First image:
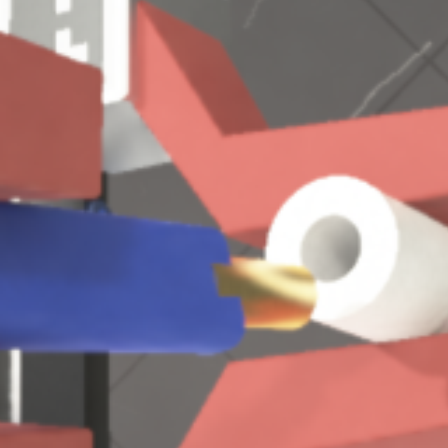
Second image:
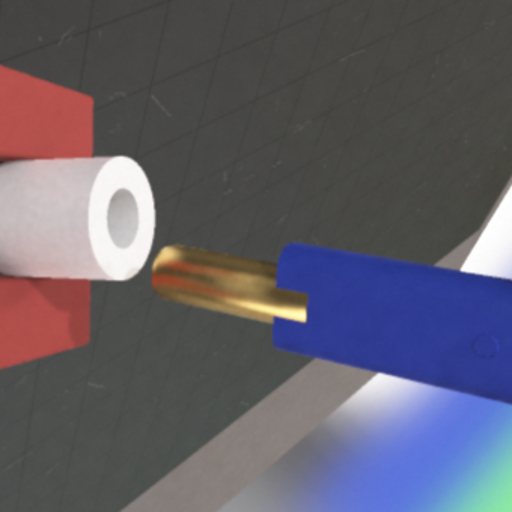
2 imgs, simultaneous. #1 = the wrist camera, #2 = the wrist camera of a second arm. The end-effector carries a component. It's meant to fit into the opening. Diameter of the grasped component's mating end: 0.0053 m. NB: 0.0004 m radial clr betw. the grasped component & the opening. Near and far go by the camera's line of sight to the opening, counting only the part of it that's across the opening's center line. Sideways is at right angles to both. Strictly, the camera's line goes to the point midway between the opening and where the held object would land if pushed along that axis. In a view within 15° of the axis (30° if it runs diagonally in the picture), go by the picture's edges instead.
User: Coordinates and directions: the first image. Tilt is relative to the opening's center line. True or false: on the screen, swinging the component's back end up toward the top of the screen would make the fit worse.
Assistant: False
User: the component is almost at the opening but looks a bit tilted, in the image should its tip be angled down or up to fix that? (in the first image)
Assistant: its tip should be angled down.
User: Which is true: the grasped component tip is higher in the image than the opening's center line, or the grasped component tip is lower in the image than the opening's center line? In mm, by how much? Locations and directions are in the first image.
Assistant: 4.8 mm lower
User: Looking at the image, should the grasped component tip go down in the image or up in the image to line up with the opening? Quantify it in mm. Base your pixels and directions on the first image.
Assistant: 4.8 mm up
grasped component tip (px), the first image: (293, 296)
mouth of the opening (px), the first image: (330, 248)
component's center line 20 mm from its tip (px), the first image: (153, 286)
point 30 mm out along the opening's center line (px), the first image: (128, 159)
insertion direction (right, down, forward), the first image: [0.52, 0.15, 0.84]
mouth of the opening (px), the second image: (123, 218)
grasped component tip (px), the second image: (164, 270)
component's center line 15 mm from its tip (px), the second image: (312, 301)
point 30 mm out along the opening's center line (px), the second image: (433, 218)
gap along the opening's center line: 5.2 mm
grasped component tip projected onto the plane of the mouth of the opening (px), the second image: (118, 269)
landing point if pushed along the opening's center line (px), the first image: (323, 307)
